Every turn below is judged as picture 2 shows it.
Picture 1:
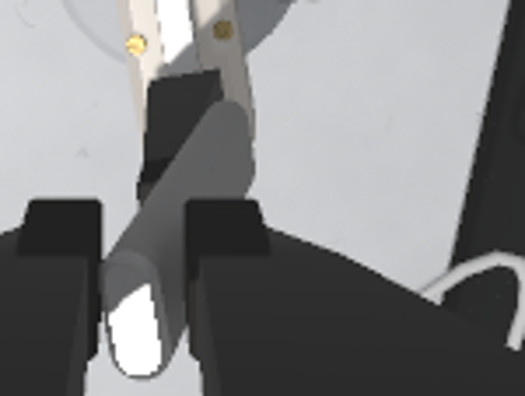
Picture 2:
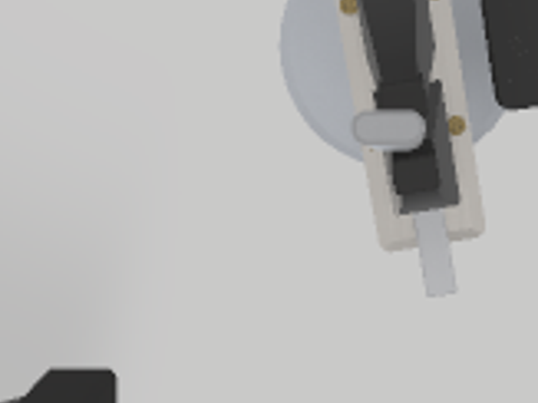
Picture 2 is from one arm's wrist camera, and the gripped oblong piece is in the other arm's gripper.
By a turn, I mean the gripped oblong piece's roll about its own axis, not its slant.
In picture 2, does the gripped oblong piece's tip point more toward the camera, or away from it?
toward

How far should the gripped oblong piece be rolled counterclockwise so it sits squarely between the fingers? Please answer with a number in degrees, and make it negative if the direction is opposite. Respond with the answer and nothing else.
10

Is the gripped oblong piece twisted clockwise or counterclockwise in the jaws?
clockwise
